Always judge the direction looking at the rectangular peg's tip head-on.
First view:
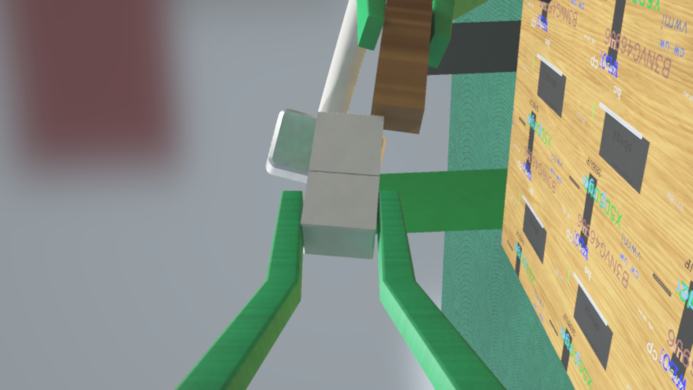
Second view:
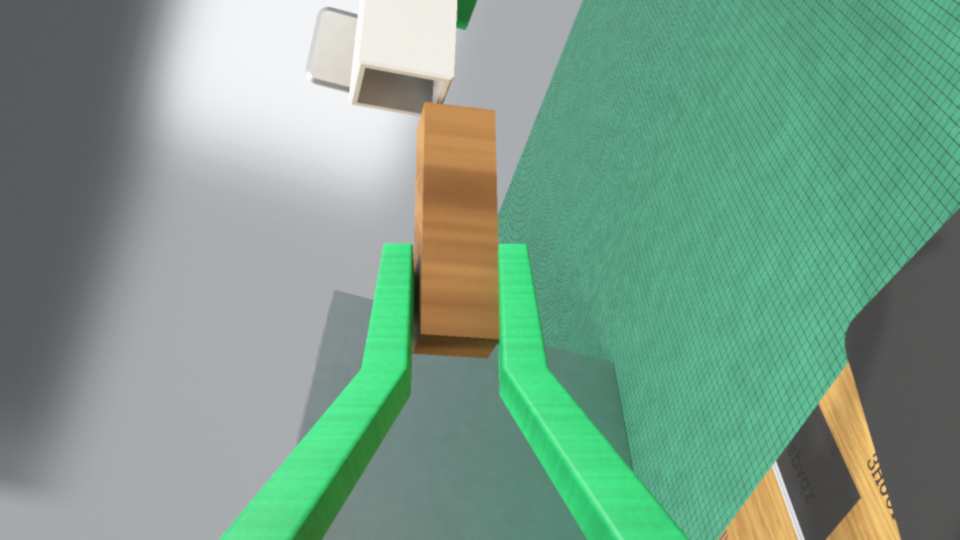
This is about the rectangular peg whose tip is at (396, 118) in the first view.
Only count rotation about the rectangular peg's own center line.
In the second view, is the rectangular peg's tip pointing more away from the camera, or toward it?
Away
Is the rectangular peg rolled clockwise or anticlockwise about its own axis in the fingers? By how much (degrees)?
Anticlockwise, 11 degrees
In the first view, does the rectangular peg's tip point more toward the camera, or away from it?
Toward
